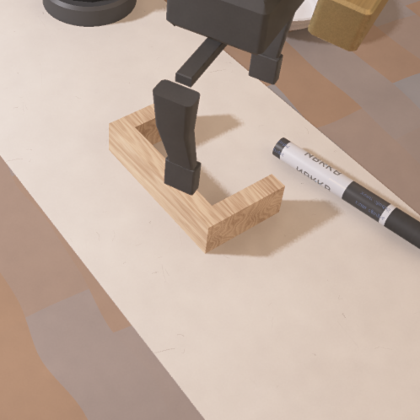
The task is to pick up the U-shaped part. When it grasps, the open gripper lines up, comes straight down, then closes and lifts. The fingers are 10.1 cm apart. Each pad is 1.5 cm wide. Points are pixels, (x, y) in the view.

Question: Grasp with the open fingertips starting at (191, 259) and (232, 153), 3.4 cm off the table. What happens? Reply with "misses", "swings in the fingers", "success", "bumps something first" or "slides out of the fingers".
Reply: misses
